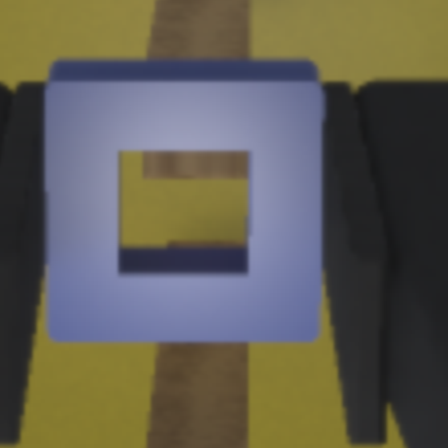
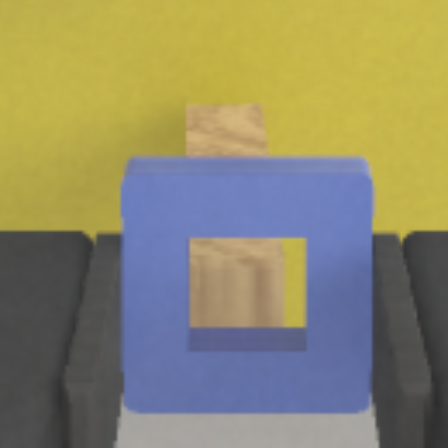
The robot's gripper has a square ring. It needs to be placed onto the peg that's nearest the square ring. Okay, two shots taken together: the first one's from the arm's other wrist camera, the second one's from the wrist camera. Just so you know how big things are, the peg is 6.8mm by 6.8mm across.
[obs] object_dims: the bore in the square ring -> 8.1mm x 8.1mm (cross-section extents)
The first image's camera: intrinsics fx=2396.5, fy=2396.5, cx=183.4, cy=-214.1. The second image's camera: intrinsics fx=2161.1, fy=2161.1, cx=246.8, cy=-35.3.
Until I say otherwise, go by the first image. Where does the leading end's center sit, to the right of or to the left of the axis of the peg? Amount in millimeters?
Left, 0.4 mm
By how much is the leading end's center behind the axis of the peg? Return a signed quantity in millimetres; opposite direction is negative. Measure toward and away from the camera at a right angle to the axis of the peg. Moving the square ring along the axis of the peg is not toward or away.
3.2
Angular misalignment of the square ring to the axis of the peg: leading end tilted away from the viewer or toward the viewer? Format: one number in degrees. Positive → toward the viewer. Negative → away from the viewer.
1
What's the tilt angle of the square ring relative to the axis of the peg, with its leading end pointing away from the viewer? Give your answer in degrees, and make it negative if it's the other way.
-1
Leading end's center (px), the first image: (183, 186)
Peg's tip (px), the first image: (195, 131)
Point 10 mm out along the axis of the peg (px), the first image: (190, 183)
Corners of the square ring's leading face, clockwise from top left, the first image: (48, 57), (318, 57), (316, 312), (51, 312)
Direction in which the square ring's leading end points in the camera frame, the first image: [0.00, -0.18, 0.98]
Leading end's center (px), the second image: (247, 272)
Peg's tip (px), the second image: (236, 307)
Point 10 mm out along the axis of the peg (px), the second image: (241, 360)
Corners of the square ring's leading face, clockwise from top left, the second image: (124, 155), (369, 155), (367, 386), (127, 386)
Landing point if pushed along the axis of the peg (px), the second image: (246, 264)
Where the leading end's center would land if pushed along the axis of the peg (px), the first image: (184, 178)
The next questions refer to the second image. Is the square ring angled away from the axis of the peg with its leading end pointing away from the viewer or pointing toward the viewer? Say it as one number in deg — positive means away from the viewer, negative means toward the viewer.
1
